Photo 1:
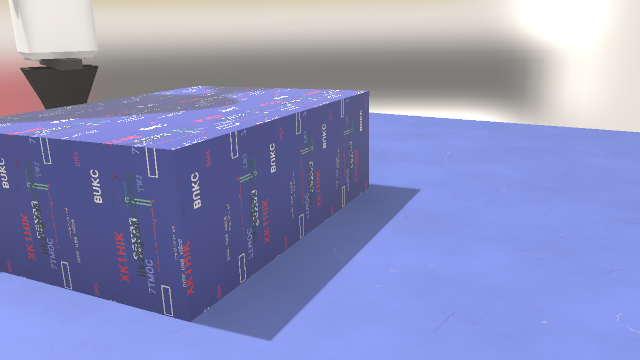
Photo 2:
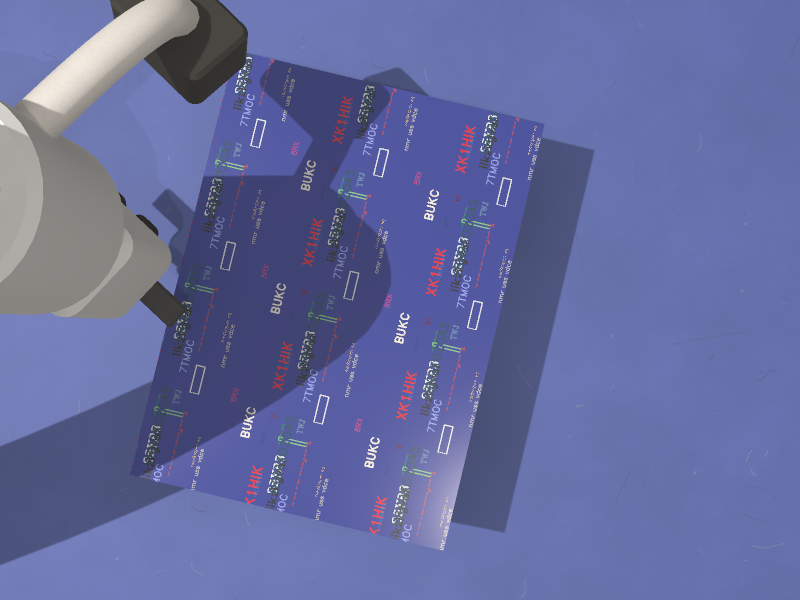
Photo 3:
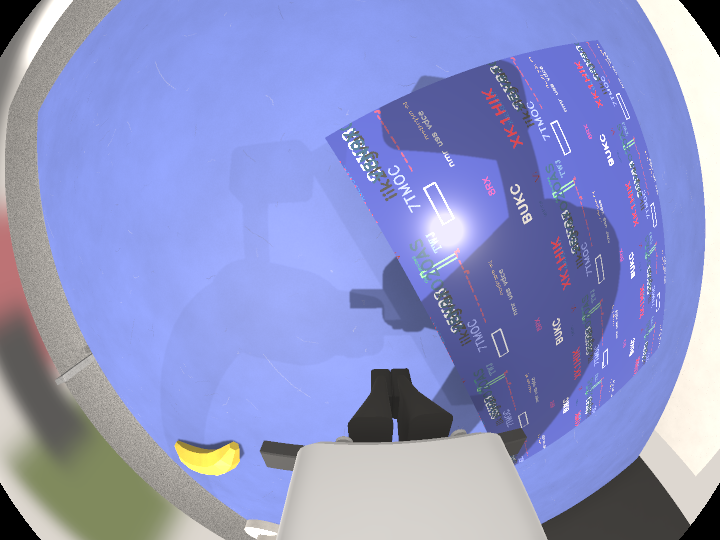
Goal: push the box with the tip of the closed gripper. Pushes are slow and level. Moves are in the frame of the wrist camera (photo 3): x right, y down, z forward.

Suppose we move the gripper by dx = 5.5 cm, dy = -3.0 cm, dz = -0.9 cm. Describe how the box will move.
It slides along with almost no turn.
